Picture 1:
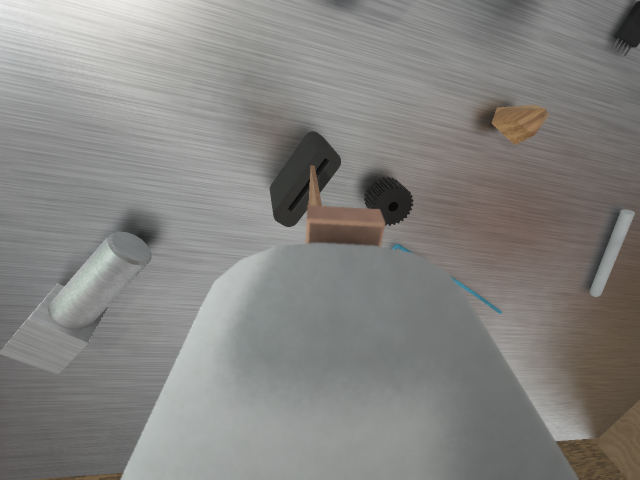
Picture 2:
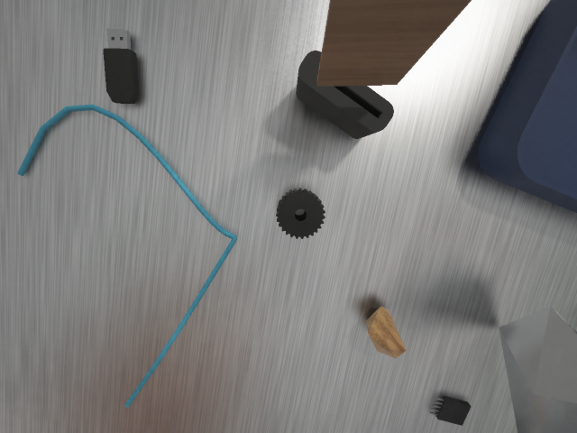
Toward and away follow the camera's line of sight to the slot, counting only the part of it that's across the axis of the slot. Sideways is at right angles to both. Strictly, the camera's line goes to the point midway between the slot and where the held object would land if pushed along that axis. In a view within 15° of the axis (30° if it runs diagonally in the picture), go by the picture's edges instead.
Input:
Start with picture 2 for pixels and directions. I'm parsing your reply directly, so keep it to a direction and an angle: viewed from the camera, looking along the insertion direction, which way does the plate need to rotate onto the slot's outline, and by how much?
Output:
clockwise 34°
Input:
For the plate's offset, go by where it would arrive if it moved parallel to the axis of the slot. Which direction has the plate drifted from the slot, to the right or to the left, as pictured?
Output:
It has drifted to the left.
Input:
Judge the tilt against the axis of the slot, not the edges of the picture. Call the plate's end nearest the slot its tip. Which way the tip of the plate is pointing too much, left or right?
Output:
It points too much to the right.
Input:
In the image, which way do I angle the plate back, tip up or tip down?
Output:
Tip up
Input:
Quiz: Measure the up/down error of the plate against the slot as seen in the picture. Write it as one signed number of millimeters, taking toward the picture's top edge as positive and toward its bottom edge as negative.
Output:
+1.1 mm
